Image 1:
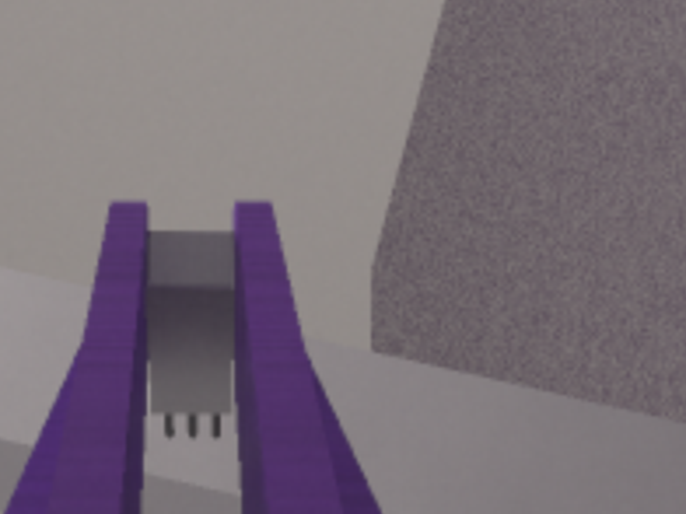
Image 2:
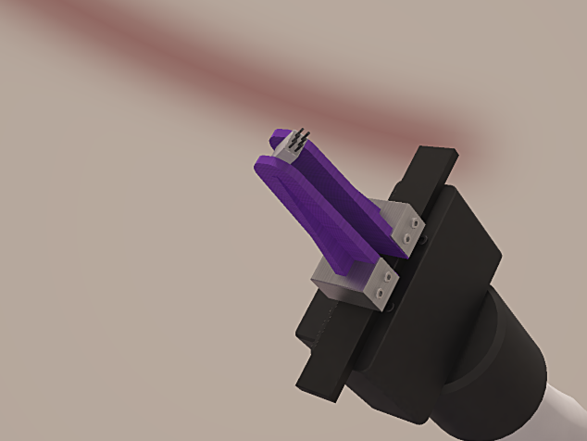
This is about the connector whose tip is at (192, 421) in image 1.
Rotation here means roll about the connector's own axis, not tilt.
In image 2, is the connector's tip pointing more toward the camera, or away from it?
toward
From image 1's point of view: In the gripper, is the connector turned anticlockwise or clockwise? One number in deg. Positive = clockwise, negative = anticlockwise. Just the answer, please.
+1
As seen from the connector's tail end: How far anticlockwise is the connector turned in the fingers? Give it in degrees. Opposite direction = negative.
-1
